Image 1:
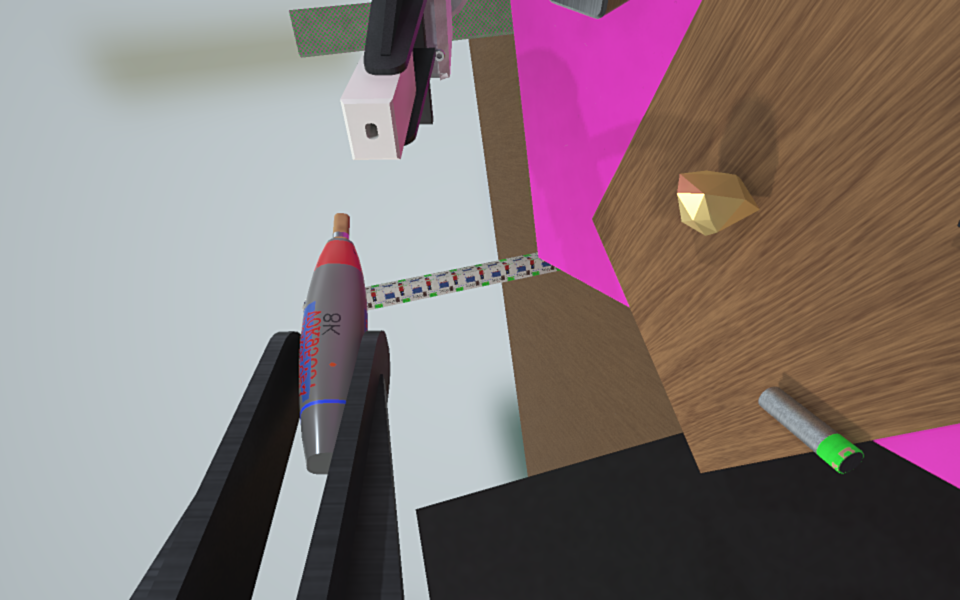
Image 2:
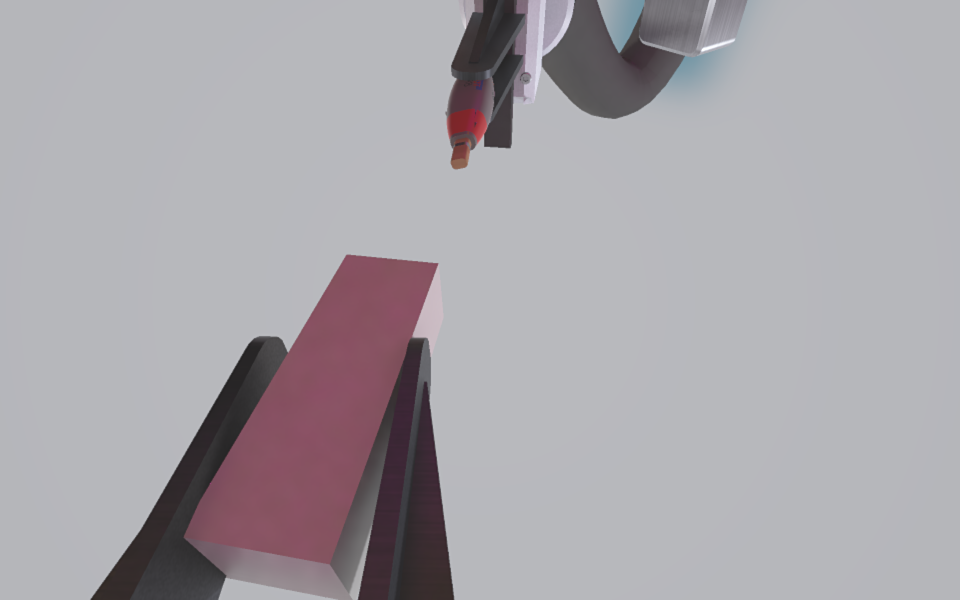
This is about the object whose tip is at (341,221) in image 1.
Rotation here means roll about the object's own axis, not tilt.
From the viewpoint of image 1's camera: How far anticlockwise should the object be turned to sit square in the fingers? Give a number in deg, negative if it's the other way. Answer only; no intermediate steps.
15
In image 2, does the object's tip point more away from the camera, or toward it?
Toward
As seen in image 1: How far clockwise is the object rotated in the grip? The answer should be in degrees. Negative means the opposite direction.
15
